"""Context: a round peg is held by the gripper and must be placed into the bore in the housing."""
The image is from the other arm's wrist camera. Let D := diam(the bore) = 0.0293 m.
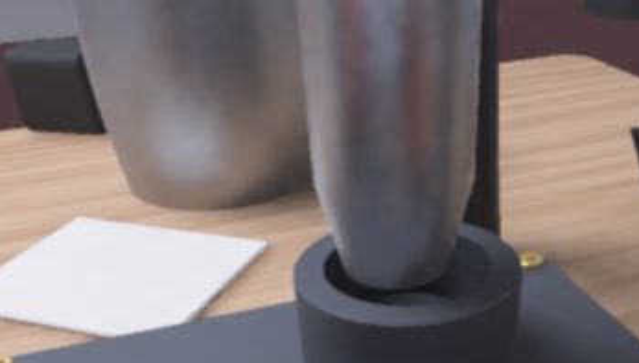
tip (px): (396, 264)
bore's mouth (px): (406, 263)
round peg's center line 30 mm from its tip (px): (391, 70)
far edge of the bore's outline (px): (405, 228)
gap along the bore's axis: 1.7 mm
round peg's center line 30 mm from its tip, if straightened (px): (391, 70)
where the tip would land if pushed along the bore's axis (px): (396, 273)
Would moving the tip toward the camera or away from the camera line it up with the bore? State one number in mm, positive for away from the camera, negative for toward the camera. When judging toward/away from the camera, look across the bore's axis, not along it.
+3.3
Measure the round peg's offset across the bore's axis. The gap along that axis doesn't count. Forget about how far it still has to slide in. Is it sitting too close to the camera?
Yes
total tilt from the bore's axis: 0°
